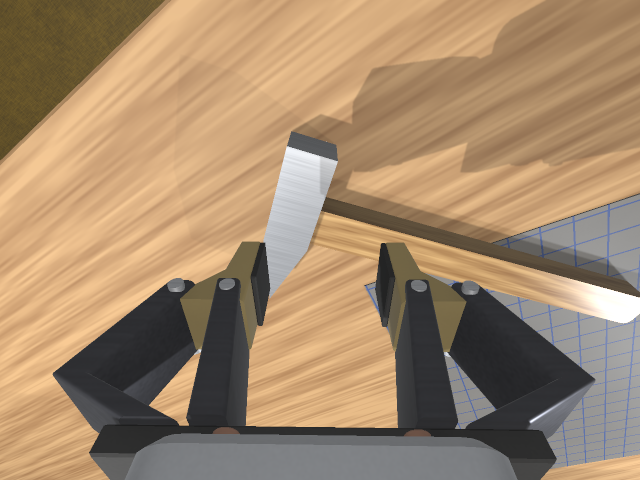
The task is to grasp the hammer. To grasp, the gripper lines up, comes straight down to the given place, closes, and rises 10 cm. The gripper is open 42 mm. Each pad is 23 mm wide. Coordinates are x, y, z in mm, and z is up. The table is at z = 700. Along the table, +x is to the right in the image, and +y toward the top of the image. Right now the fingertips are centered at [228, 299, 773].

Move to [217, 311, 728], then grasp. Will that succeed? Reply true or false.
false

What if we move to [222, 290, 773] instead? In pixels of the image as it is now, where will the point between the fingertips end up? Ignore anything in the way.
[308, 284]

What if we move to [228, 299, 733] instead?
[323, 215]

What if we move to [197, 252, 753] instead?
[262, 313]

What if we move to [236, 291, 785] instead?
[344, 304]
